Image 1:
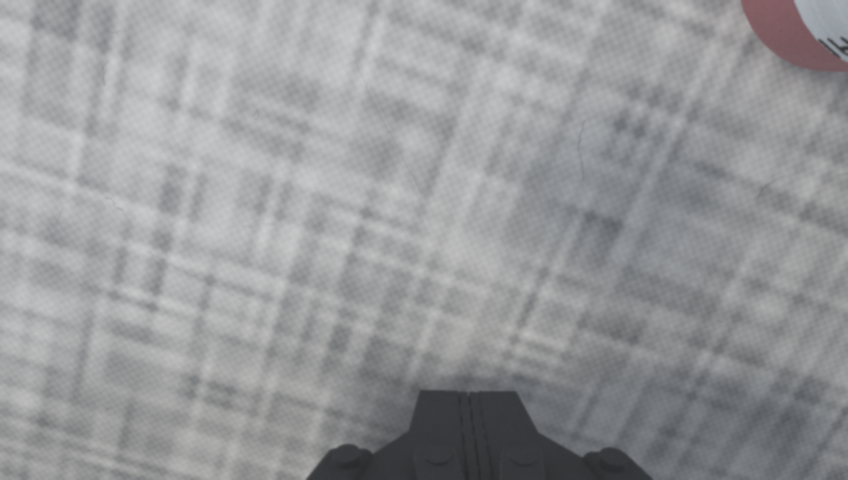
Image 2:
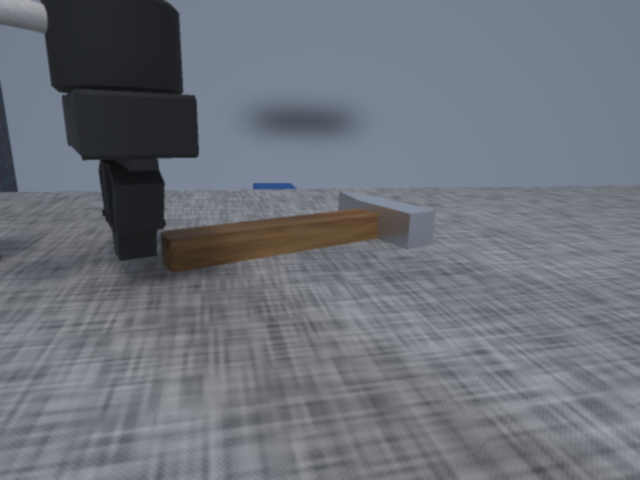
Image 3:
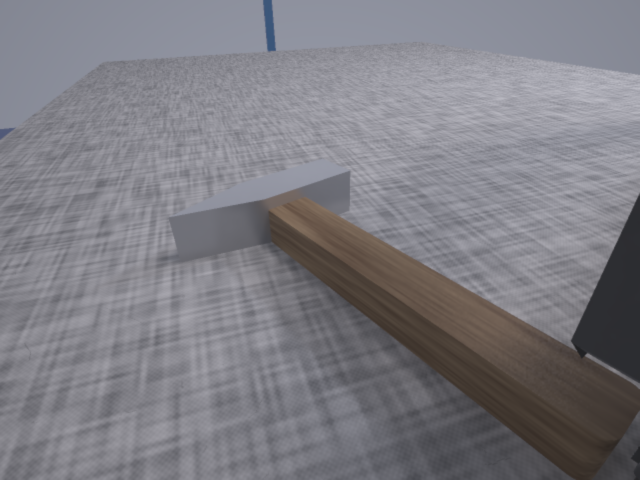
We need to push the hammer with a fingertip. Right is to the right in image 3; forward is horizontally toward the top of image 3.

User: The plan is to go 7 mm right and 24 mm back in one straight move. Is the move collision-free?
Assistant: Yes
